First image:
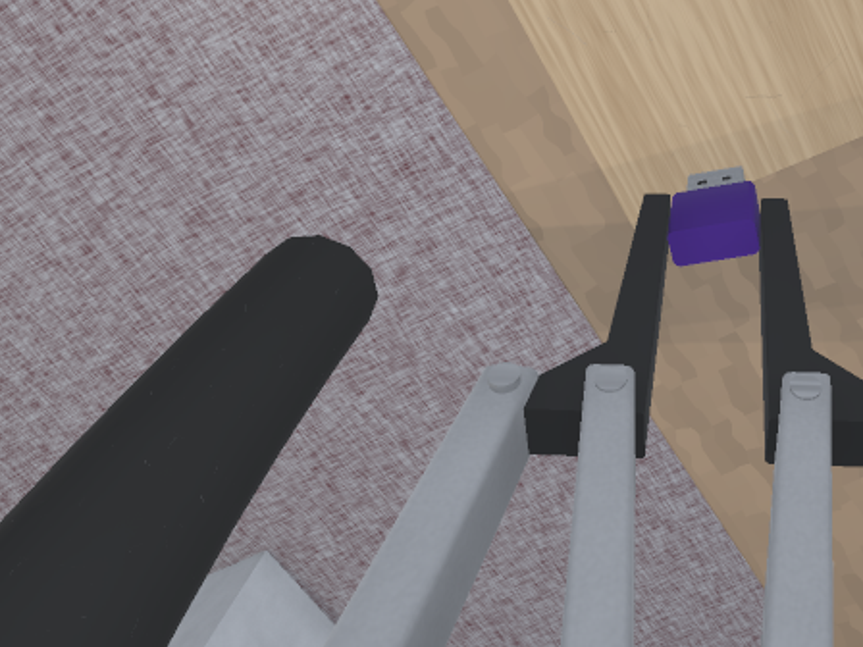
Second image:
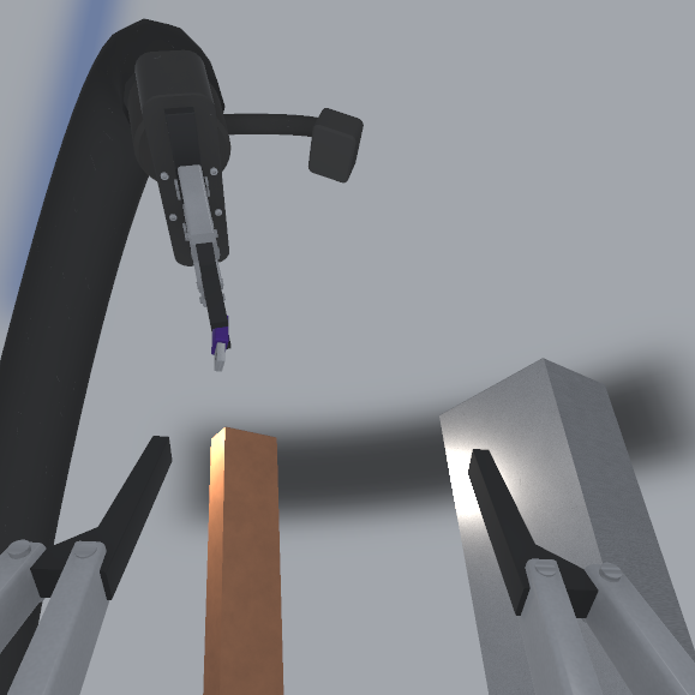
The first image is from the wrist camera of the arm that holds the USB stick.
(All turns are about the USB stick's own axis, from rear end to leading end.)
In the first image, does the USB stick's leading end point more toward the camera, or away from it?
away
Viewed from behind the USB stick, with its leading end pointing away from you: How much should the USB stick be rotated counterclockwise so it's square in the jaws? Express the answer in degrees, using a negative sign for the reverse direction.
-13
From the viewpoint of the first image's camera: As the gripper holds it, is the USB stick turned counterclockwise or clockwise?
counterclockwise
